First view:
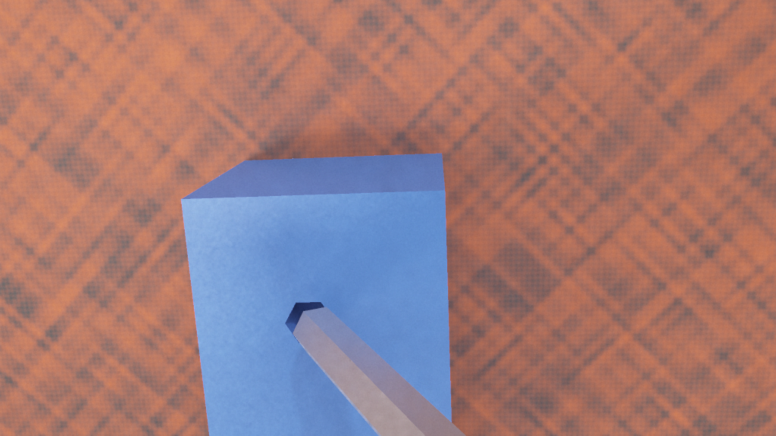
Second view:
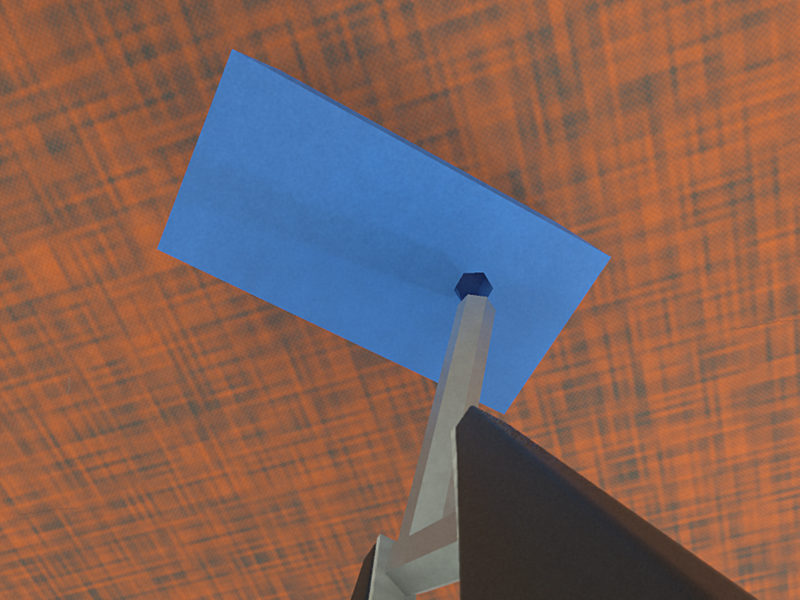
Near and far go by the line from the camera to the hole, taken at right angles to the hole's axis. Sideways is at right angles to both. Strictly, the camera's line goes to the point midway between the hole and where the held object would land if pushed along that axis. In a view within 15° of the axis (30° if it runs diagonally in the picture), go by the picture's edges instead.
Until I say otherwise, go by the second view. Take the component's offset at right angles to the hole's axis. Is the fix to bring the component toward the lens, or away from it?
Toward the lens, 1.6 mm.

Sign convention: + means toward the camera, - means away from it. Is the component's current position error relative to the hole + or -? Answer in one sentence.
The error is -.

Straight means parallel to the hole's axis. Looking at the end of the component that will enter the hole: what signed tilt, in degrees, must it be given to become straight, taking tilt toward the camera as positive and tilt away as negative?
-17.9°

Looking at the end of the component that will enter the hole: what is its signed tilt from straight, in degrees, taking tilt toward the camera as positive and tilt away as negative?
17.9°

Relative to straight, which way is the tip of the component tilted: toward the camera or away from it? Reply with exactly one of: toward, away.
toward

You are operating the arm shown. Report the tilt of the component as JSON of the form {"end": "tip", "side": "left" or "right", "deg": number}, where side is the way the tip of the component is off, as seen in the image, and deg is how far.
{"end": "tip", "side": "right", "deg": 23.7}

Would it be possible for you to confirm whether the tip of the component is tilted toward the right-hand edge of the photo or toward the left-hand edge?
It is tilted toward the right-hand edge.

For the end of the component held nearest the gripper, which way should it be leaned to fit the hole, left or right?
right
